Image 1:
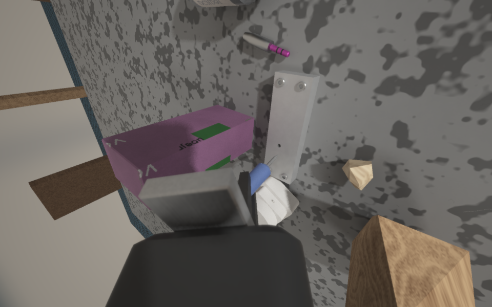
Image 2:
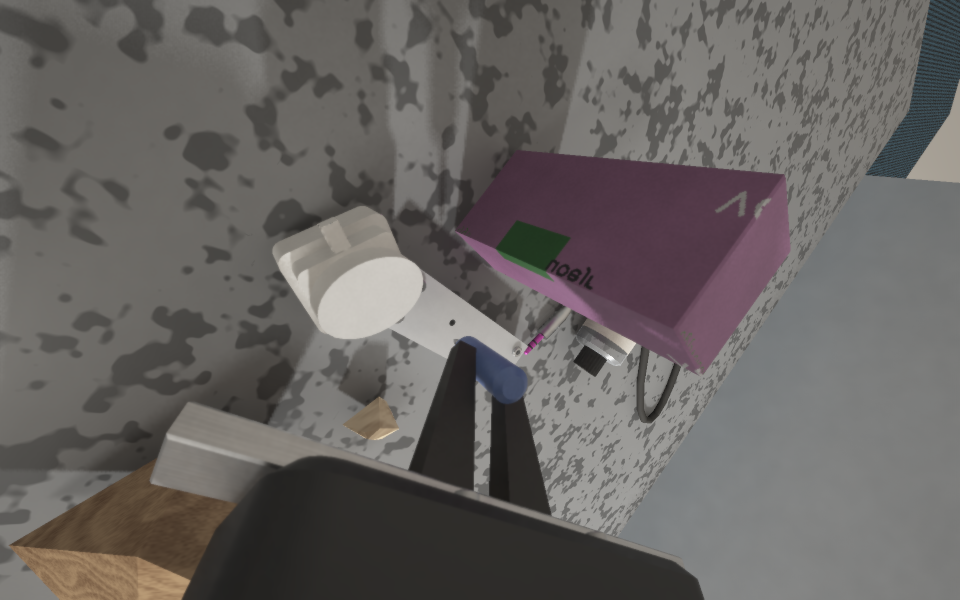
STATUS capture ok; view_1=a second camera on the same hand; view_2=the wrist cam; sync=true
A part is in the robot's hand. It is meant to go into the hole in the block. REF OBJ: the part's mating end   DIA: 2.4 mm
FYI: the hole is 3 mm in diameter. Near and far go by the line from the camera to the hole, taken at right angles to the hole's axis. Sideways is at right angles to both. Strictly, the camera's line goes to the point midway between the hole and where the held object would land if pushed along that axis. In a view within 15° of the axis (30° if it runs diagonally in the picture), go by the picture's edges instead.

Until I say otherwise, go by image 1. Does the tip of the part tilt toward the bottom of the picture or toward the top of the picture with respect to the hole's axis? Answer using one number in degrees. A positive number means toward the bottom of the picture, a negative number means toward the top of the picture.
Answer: -8
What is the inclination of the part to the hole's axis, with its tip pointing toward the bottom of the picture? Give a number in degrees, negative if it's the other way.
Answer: -8
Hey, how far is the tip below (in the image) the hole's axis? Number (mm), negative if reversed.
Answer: 4.7
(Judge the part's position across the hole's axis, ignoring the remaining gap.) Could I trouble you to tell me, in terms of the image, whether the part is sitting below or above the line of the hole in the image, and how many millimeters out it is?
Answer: Below, 4.7 mm
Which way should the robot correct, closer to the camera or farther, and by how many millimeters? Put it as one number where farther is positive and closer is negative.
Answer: +1.4 mm
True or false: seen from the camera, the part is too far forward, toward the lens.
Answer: True
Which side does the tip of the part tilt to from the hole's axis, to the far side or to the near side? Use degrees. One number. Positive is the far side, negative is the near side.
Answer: -17
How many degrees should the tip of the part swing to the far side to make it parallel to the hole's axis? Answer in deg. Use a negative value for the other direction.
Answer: 17
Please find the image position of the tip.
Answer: (278, 154)
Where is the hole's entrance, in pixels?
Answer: (278, 145)
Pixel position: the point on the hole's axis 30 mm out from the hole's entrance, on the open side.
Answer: (255, 162)
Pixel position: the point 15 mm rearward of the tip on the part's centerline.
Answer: (265, 168)
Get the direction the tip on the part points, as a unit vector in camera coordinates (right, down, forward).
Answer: [0.65, -0.61, 0.46]
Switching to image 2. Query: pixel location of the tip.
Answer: (453, 339)
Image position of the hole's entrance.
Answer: (452, 322)
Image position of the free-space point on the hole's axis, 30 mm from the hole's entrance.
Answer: (493, 356)
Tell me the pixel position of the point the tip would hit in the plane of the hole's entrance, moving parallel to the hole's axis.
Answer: (443, 330)
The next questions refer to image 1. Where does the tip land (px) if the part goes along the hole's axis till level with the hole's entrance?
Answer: (284, 149)
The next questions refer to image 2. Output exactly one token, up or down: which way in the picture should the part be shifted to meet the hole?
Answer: up
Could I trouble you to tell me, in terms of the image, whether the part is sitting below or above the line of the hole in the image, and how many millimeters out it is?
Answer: Below, 4.8 mm
